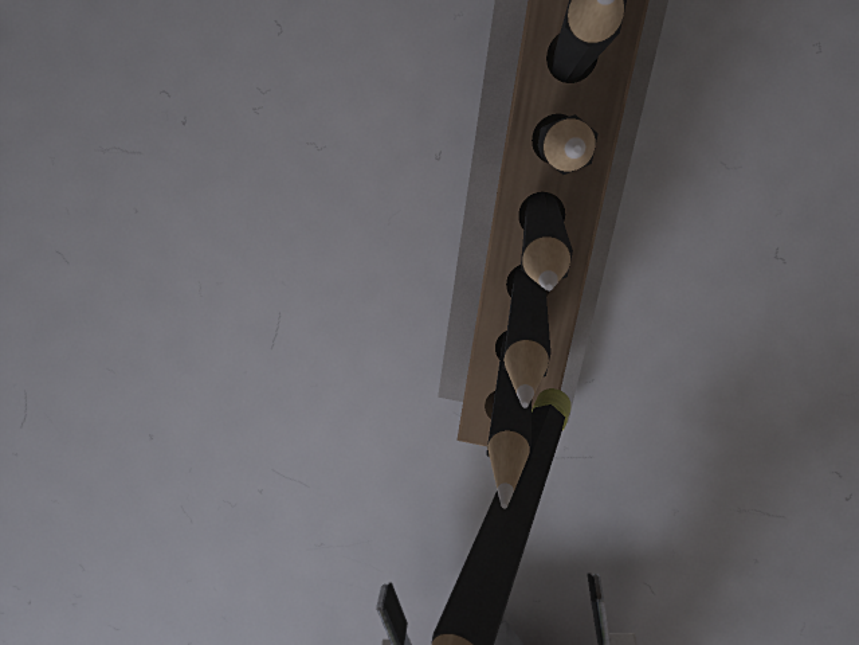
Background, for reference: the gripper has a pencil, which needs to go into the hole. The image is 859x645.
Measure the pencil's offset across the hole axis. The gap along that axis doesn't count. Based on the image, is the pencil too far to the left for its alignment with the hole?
No
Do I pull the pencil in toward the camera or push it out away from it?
Push it out away from the camera, 8.2 mm.
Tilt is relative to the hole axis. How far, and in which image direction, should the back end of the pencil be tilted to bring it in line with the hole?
12° to the right
